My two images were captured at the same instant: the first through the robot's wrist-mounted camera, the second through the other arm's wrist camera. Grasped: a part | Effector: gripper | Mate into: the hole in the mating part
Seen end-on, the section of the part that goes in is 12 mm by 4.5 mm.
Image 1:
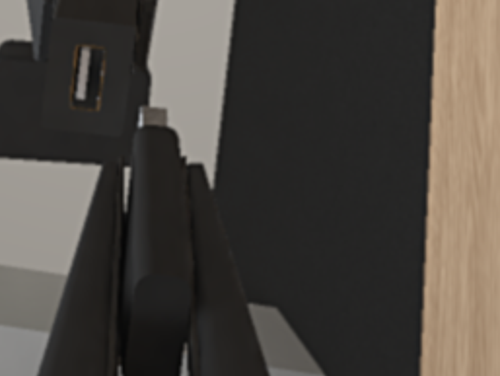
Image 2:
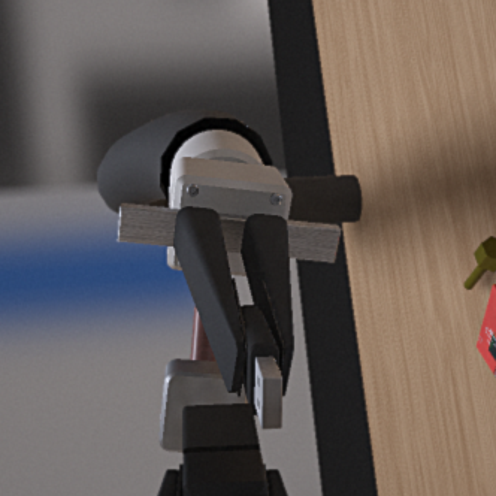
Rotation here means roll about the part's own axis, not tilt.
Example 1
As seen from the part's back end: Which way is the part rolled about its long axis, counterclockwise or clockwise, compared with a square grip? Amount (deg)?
7 degrees clockwise
